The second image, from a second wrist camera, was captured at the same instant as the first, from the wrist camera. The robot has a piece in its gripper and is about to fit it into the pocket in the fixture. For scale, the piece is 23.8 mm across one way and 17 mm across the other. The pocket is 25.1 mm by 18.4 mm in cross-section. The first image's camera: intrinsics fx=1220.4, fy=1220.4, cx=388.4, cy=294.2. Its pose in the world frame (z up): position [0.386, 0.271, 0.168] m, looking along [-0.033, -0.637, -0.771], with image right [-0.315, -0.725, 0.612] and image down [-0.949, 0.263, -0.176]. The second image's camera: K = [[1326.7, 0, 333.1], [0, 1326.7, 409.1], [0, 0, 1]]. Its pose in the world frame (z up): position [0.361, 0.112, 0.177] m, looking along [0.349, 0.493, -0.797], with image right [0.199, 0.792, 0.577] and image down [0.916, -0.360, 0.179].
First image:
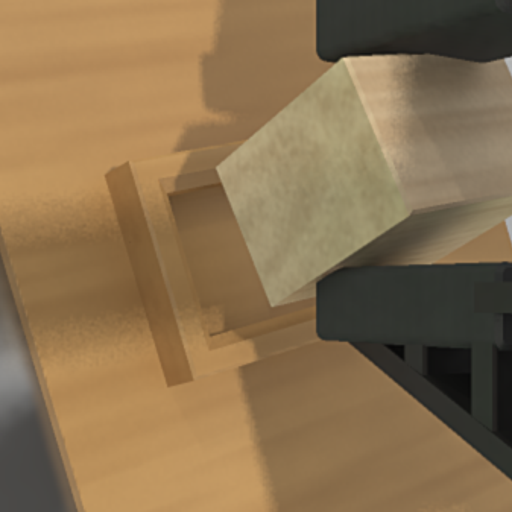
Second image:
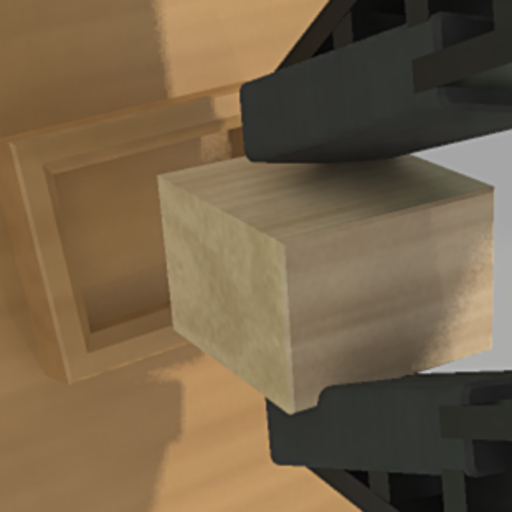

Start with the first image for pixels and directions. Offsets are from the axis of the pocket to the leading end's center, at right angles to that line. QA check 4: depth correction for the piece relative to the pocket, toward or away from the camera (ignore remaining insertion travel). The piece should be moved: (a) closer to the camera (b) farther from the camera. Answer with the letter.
b
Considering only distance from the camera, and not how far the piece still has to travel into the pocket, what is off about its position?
It is too close to the camera
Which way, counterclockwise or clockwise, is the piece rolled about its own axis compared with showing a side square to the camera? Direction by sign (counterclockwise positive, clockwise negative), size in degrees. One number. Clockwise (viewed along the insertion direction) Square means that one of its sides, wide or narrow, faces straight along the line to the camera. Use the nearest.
-18.5
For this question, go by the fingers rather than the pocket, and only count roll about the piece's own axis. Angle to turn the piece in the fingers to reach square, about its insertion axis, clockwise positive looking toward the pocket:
+11.0°
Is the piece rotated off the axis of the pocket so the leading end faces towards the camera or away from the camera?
towards
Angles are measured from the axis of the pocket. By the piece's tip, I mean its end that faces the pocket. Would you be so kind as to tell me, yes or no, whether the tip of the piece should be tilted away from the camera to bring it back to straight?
Yes
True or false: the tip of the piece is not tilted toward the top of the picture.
True
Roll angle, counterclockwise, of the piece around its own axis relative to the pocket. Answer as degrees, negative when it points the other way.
-1.5
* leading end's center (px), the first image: (320,223)
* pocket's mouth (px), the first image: (277,242)
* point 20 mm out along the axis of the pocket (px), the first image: (371,205)
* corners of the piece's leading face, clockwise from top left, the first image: (214,168), (366,148), (417,272), (269,308)
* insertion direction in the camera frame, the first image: [-0.61, 0.18, 0.77]
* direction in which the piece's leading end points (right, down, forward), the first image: [-0.61, 0.36, 0.71]
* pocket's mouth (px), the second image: (176,228)
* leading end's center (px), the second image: (263,229)
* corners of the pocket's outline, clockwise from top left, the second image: (59,174), (251,125), (279,275), (97,335)
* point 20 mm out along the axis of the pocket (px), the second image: (269,241)
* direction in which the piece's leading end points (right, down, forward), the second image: [-0.53, -0.37, 0.76]
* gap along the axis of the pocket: 14.0 mm
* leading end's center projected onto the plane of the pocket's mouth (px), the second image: (199,220)
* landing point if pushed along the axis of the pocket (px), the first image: (257,247)
